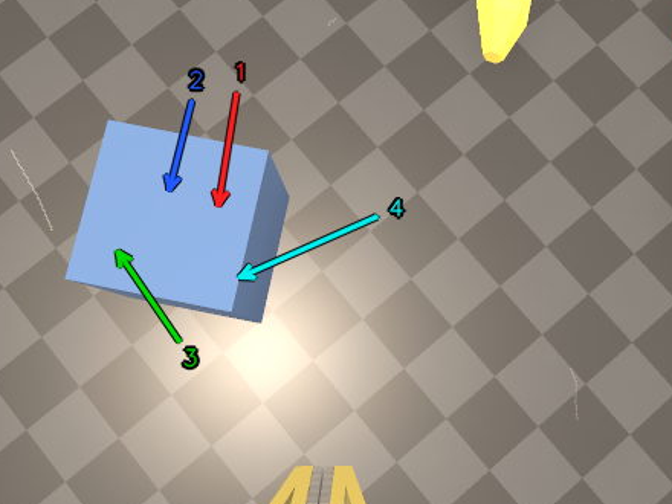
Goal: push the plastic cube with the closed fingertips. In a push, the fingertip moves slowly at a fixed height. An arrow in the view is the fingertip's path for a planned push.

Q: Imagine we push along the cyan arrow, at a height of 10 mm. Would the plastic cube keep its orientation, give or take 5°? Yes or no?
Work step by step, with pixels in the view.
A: The push goes from (376, 216) to (240, 277).
In the view, it goes mostly left.
The center of mass is at (192, 232). Projected to the push's height, it's at (205, 242).
The push's line passes below the center of mass.
Pushing left, below the center of mass, turns it clockwise.
Answer: No
